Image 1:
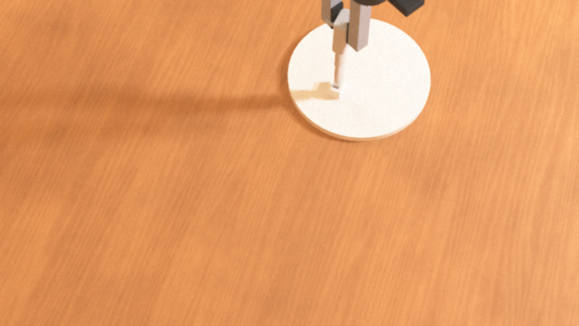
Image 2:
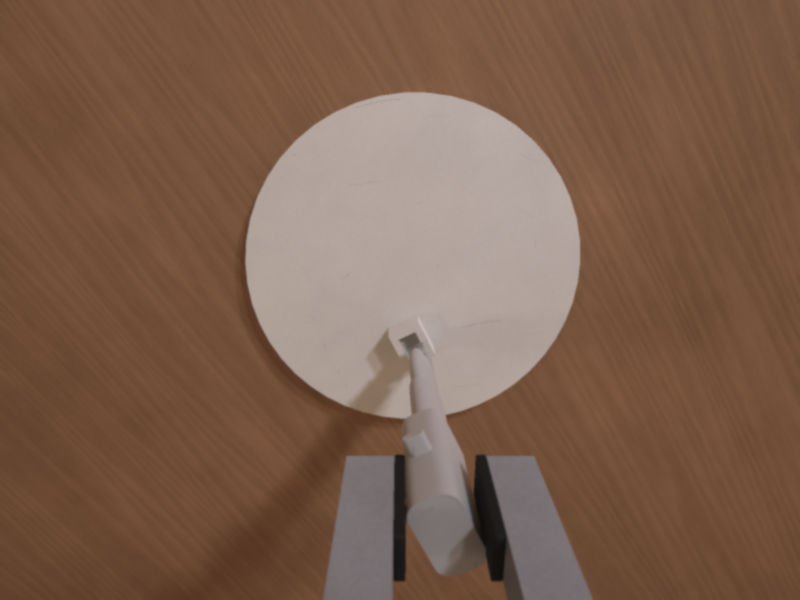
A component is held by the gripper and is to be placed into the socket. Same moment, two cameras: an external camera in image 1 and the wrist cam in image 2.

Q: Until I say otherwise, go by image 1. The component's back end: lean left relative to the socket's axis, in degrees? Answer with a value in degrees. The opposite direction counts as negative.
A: 0
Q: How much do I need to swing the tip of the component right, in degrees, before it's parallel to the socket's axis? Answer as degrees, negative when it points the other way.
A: 0
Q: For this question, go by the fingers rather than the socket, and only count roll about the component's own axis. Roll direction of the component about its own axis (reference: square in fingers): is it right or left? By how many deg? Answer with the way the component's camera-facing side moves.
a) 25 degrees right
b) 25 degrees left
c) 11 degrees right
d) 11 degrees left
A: a
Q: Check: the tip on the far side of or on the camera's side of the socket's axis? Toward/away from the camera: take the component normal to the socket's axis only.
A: Camera's side
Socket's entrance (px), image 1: (336, 84)
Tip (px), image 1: (338, 82)
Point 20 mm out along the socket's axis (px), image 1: (337, 69)
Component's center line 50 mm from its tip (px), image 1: (342, 43)
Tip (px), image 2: (419, 353)
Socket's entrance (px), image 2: (412, 346)
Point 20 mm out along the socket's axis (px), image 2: (415, 373)
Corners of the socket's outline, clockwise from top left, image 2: (398, 339), (415, 332), (426, 352), (409, 360)
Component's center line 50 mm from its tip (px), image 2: (433, 444)
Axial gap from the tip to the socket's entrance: 5.1 mm
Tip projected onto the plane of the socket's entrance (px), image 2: (418, 347)
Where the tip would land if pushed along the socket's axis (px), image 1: (338, 86)
